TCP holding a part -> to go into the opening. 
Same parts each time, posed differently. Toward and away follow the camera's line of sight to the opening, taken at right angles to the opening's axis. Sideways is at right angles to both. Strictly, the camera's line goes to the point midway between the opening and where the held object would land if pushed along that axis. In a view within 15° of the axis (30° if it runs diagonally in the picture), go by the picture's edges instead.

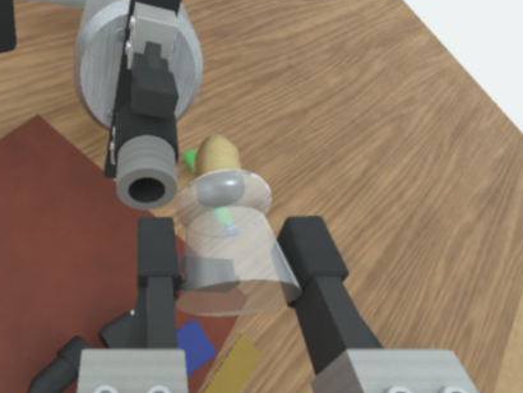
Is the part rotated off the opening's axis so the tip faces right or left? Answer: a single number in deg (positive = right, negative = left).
0
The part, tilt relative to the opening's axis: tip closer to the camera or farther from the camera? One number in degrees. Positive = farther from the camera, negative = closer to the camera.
-6
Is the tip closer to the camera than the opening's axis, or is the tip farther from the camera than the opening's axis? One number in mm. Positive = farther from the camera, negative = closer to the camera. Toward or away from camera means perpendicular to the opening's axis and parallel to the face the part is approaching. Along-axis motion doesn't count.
-18.1
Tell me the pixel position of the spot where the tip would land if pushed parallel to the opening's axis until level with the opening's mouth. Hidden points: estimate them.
(212, 138)

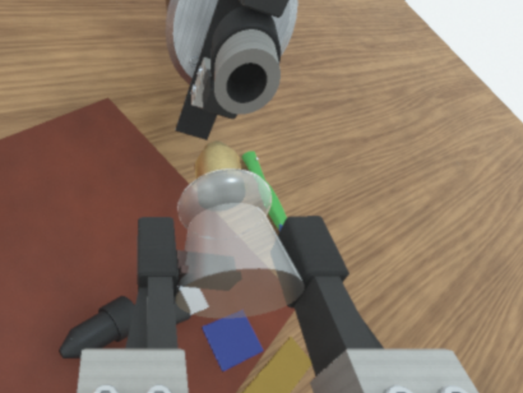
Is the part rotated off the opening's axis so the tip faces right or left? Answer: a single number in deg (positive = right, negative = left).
-7
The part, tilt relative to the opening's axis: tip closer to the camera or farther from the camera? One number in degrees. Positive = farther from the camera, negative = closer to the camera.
-9
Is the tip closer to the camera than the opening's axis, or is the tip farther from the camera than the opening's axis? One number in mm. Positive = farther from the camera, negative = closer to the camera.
2.3
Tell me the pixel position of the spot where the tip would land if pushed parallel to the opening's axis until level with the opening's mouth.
(216, 96)

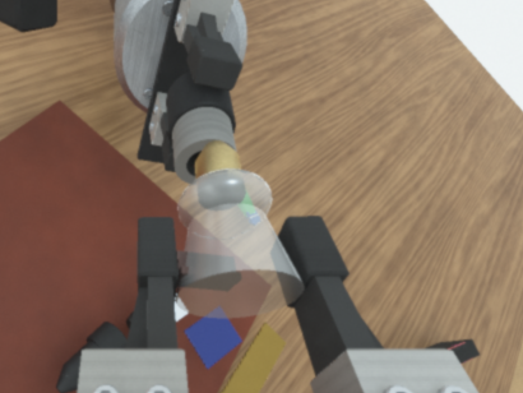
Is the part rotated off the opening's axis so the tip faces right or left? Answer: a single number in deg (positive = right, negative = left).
0
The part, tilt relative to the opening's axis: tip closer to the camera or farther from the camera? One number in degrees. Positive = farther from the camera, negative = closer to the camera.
0
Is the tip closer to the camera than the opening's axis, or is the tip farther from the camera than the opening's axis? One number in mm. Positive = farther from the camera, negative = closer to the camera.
-12.8
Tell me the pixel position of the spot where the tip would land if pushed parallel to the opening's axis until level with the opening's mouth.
(211, 130)

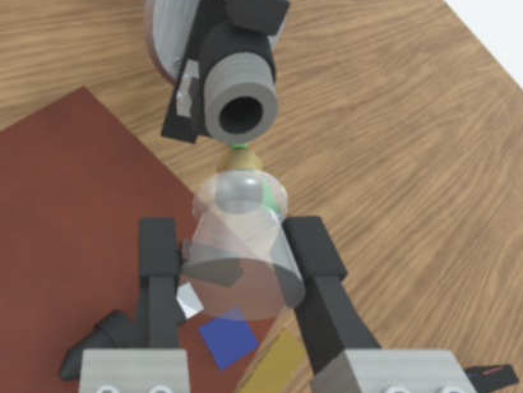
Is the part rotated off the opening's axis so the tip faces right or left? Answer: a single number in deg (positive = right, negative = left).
5
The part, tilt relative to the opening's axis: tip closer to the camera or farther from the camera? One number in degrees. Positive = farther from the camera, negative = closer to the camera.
4
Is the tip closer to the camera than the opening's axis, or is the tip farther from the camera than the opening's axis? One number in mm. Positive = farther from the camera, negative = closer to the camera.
3.8
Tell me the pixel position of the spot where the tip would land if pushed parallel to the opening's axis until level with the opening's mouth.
(236, 128)

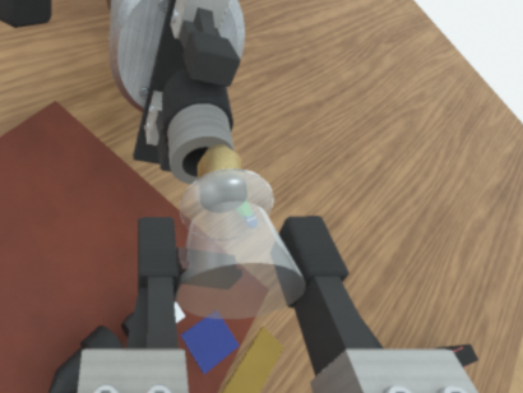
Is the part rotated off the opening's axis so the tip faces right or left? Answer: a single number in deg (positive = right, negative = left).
1
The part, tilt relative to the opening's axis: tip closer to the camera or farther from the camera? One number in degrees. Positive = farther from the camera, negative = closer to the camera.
3
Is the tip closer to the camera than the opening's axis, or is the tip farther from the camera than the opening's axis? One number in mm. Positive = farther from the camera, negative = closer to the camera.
-7.7
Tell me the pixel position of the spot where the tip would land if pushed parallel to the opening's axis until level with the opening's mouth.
(214, 140)

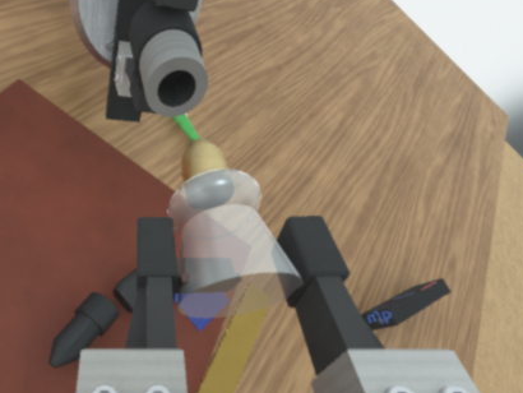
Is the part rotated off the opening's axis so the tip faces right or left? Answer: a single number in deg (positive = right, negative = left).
1
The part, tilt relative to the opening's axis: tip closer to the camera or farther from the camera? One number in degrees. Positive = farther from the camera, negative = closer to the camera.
-2
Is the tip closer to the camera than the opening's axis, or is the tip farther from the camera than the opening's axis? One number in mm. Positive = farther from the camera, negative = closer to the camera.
-1.2
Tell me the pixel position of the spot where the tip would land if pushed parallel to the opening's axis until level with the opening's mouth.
(179, 84)

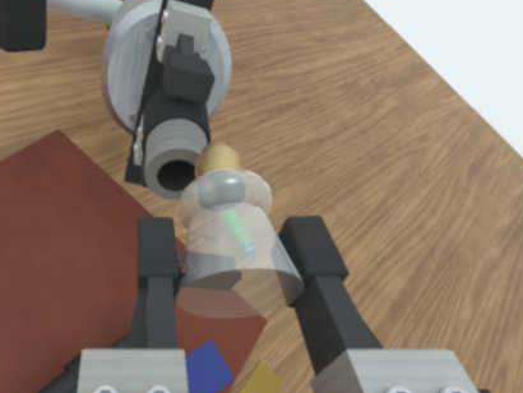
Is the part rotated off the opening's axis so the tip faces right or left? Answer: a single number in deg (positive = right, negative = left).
-1
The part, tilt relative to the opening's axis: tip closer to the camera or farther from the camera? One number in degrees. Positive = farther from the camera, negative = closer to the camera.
-6
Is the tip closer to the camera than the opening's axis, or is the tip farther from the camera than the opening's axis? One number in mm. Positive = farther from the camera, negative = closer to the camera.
-8.5
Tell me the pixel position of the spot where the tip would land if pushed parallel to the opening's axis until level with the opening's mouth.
(214, 147)

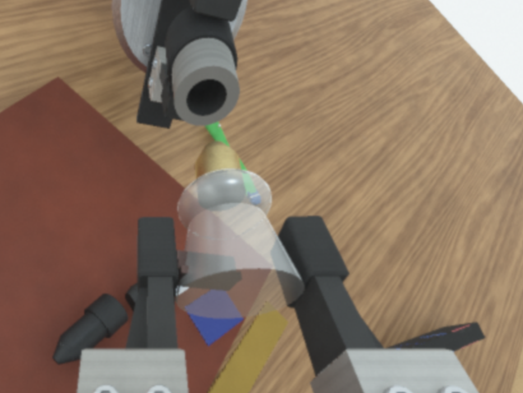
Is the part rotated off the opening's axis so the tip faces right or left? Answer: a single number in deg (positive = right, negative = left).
0
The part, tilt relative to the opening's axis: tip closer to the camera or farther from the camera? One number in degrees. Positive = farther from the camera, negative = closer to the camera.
0
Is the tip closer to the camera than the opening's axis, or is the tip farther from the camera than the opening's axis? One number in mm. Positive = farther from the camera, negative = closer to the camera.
0.0
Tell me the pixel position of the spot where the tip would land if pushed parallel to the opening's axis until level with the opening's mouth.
(206, 98)
